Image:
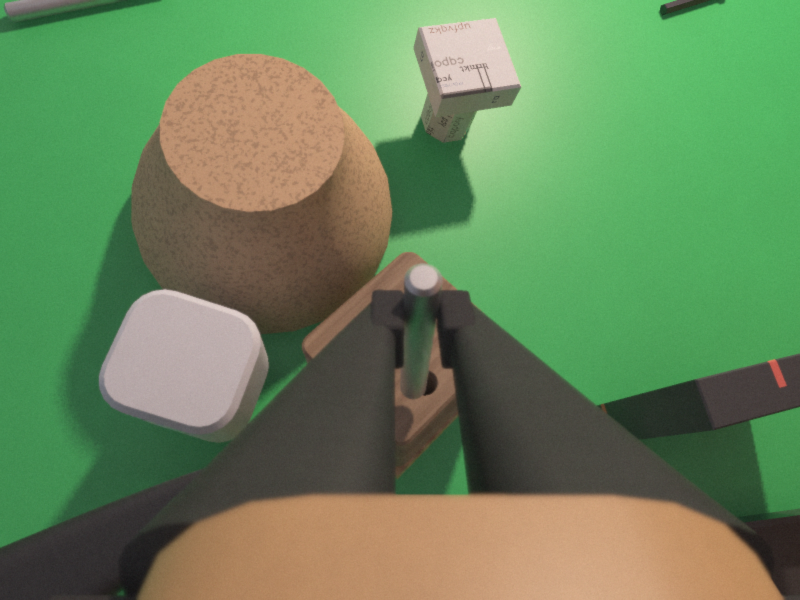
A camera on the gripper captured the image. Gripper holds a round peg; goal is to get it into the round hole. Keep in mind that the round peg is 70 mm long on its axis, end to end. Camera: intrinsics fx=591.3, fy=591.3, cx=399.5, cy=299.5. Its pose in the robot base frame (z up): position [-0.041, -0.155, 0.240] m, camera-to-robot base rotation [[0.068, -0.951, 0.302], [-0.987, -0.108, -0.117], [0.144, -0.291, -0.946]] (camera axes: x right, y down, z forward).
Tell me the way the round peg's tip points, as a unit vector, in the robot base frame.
[-0.18, -0.14, -0.97]
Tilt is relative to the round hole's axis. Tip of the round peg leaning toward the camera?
Yes
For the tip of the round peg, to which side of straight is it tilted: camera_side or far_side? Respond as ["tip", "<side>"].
["tip", "camera_side"]
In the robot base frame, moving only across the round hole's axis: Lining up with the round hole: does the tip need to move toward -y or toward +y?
-y
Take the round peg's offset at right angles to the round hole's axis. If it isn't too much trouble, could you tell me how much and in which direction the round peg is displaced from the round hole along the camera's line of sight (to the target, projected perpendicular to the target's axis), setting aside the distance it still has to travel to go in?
4.3 mm toward the camera
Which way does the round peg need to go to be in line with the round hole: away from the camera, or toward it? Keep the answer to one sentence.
It needs to go away from the camera.
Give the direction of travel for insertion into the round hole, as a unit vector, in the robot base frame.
[-0.11, -0.13, -0.99]
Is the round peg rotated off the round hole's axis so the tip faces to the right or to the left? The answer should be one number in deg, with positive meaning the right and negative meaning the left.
1
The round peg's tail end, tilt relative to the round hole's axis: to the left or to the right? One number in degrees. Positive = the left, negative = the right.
1
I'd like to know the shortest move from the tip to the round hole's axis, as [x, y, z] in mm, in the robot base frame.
[3.9, -3.9, 0.1]
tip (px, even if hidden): (412, 388)
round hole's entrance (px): (424, 382)
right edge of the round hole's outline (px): (437, 385)
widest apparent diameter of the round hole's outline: 26 px
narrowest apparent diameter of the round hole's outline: 25 px
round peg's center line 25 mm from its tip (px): (415, 357)
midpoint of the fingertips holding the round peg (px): (420, 309)
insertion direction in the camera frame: [-0.02, 0.41, 0.91]
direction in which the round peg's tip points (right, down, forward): [-0.01, 0.47, 0.89]
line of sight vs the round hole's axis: 16 deg
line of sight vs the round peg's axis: 19 deg
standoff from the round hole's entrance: 6.5 mm
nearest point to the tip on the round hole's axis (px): (425, 377)
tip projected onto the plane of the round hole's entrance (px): (412, 393)
